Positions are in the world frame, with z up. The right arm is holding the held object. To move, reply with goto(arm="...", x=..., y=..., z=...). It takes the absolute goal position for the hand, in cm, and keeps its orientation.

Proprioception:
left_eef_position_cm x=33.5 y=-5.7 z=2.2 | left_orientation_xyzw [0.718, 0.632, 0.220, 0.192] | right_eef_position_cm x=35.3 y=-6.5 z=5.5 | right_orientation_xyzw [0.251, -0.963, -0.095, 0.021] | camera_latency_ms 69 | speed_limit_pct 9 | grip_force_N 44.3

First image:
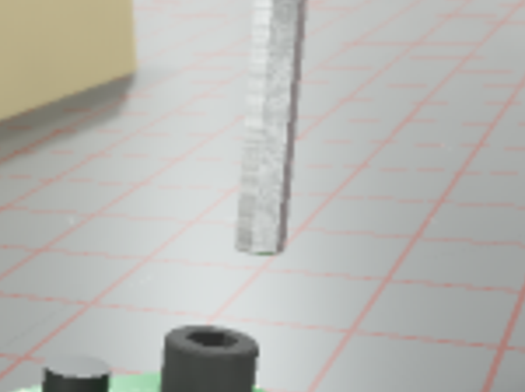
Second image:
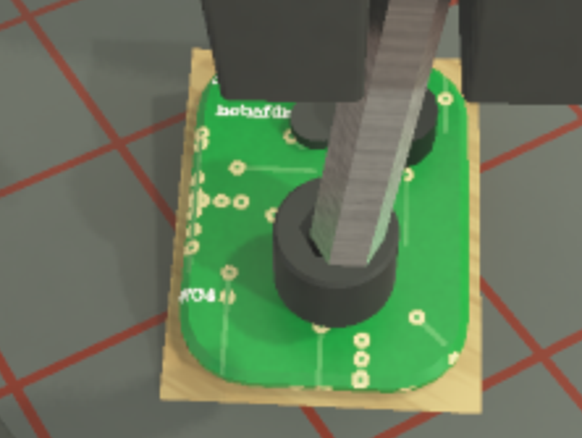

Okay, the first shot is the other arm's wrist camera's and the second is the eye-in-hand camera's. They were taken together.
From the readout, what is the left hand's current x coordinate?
33.5 cm

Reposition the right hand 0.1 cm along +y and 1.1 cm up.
goto(arm="right", x=35.3, y=-6.4, z=6.6)
